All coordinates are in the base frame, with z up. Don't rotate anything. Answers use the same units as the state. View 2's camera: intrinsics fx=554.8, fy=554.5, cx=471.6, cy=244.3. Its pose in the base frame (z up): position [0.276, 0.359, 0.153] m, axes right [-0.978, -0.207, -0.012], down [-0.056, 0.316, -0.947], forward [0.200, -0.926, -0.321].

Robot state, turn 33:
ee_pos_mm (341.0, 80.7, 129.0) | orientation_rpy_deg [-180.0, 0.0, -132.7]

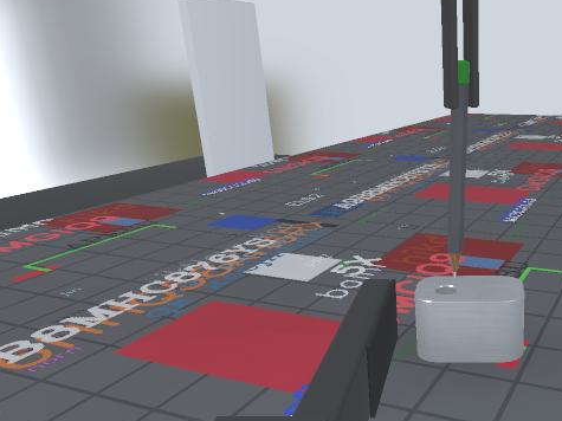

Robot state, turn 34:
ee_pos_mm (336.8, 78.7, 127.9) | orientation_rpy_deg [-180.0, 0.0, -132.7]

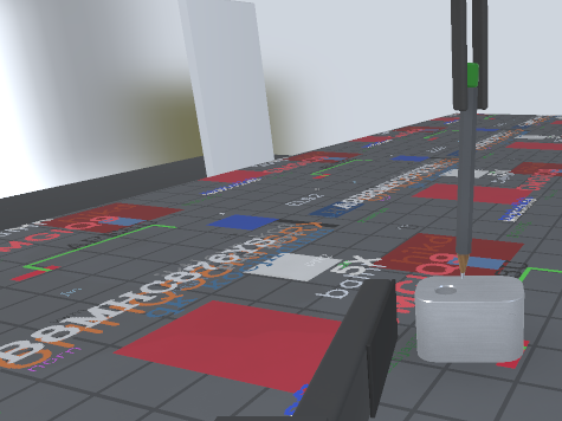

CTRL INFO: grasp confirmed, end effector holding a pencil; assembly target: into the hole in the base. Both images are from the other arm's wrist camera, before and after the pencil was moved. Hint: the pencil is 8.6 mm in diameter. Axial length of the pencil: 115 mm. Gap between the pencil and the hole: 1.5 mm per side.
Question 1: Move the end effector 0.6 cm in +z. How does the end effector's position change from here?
(0.0, 0.0, 6.0)
